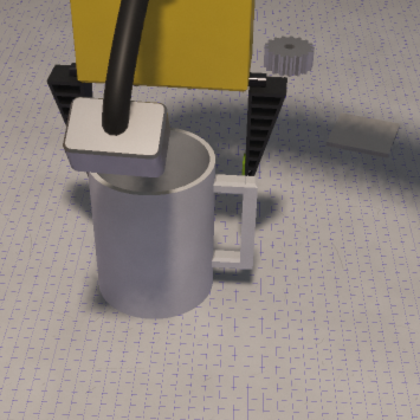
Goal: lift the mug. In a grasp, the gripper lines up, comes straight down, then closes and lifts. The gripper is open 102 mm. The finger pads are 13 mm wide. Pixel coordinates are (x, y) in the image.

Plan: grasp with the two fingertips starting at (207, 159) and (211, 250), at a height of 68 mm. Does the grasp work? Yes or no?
Yes
